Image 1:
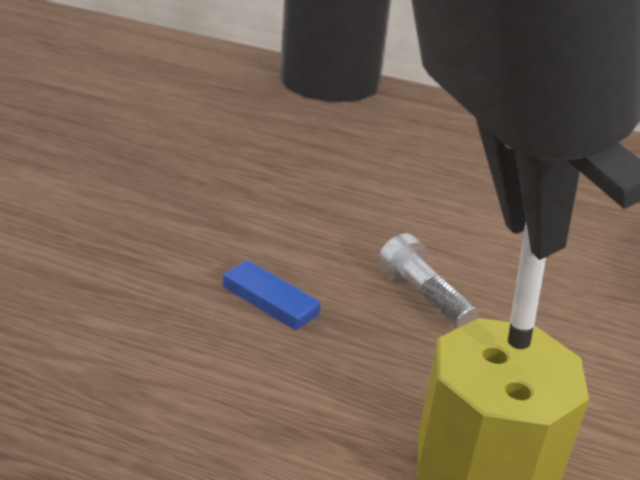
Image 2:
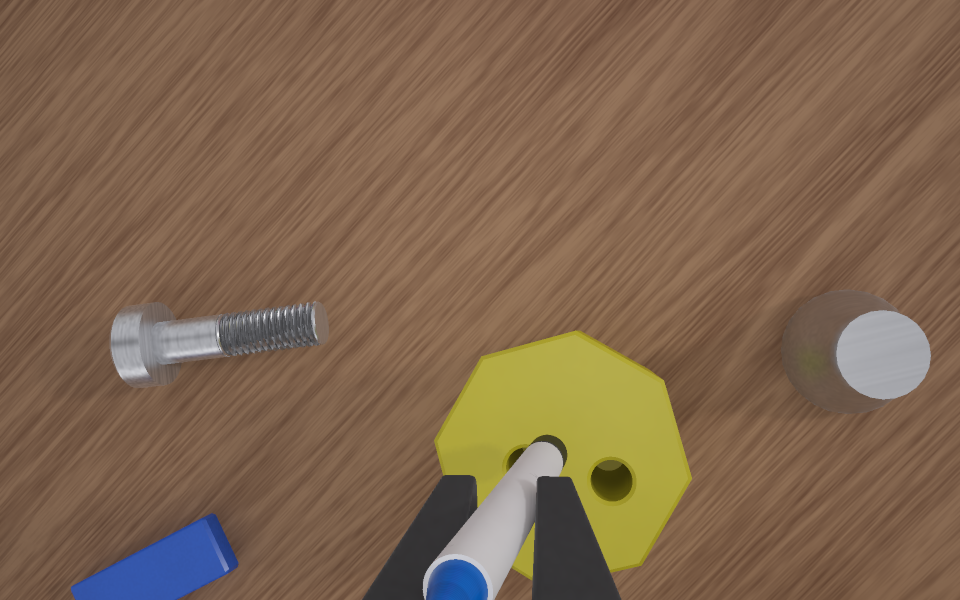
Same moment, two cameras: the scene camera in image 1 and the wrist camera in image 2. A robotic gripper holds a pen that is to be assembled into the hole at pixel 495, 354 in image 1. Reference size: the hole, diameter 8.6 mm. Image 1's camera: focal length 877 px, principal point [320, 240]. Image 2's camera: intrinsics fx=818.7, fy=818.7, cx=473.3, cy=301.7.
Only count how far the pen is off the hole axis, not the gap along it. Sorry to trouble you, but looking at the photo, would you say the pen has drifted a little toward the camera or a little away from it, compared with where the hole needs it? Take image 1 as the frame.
toward
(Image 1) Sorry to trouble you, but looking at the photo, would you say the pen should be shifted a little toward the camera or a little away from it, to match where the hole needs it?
away
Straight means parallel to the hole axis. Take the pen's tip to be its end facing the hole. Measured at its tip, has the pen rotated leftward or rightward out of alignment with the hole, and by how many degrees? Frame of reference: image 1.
Rightward, 5°
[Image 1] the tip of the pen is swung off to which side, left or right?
right
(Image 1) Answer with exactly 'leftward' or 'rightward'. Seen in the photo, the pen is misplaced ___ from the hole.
rightward
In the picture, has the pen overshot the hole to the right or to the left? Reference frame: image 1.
It has overshot to the right.
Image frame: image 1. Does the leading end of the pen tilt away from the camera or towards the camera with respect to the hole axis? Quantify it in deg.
Towards, 1°
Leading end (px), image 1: [518, 344]
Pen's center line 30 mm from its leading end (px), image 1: [531, 269]
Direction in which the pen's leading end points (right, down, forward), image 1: [-0.01, 0.86, 0.51]
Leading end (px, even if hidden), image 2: [548, 453]
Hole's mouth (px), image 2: [526, 468]
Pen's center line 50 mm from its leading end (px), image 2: [503, 521]
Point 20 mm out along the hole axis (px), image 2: [517, 486]
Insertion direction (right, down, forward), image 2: [0.14, 0.03, 0.99]
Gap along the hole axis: 7.5 mm
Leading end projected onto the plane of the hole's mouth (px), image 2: [550, 447]
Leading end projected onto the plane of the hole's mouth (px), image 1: [514, 361]
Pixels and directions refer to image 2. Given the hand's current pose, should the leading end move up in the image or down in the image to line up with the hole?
Down
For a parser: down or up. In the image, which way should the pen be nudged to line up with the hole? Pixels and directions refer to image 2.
down
